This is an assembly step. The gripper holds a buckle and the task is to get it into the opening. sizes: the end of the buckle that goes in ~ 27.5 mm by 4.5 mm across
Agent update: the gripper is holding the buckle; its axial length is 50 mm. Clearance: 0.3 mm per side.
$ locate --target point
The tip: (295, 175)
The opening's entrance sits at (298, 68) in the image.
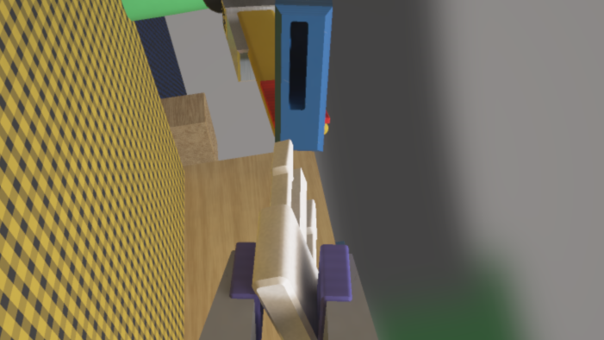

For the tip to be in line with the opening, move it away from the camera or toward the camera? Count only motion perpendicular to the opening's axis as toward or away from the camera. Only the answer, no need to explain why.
Toward
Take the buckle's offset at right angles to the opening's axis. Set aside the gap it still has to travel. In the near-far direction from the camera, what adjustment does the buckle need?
Move it nearer the camera.
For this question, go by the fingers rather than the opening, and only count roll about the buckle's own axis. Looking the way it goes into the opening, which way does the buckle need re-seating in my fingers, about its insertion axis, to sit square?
Clockwise
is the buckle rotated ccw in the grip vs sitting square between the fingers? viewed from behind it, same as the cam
yes
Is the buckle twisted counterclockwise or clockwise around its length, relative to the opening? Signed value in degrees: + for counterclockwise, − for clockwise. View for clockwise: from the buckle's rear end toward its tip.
18
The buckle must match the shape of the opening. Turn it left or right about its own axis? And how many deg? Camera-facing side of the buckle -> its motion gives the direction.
Right, 18 degrees
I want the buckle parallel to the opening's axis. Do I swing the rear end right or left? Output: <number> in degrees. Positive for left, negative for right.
0
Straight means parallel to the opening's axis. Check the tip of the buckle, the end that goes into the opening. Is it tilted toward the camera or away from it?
Toward the camera
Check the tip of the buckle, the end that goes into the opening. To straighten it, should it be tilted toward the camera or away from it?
Away from it
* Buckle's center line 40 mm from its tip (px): (292, 292)
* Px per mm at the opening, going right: 3.5
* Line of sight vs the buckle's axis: 40 degrees
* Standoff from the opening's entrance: 25.5 mm
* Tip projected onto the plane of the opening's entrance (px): (297, 125)
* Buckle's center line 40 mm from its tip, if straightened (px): (293, 288)
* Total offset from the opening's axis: 19.5 mm
